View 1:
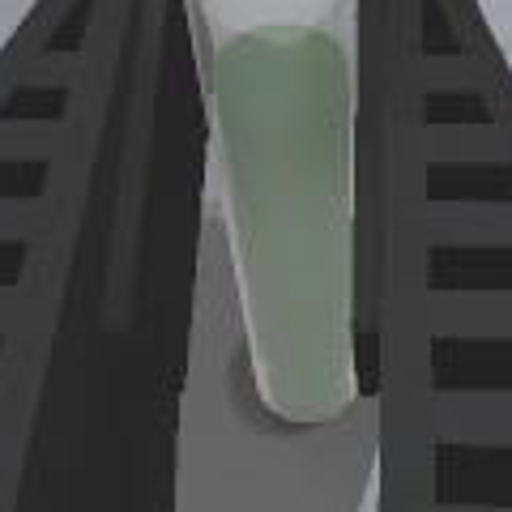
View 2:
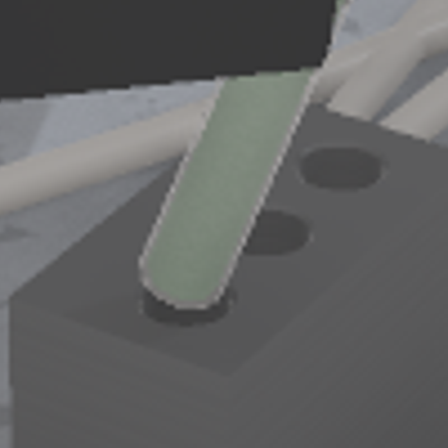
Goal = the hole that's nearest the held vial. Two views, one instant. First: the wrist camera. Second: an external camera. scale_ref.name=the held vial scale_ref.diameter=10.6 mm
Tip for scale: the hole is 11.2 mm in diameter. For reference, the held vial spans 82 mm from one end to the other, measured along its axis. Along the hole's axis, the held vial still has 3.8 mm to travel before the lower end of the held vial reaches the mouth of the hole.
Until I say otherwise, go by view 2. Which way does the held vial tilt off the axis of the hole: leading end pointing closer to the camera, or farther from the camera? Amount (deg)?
Farther, 6.1°
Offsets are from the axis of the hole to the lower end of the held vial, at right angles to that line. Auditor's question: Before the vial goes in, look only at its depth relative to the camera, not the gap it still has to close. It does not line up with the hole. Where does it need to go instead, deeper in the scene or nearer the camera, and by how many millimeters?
Deeper in the scene, 2.7 mm
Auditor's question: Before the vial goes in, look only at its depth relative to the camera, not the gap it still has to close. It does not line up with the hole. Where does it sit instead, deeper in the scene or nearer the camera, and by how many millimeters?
Nearer the camera, 2.7 mm
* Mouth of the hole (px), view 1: (284, 377)
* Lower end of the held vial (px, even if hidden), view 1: (308, 375)
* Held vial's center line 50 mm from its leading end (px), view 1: (276, 27)
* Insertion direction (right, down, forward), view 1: [0.00, 0.32, 0.95]
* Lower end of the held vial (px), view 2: (178, 282)
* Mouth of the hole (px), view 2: (185, 297)
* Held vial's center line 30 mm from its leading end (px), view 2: (262, 90)
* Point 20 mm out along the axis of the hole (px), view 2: (185, 154)
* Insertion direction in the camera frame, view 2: [0.01, 0.93, 0.37]
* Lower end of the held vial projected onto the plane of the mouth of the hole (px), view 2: (178, 310)
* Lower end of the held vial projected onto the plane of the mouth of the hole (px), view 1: (311, 379)
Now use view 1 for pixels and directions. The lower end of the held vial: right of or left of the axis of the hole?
Right
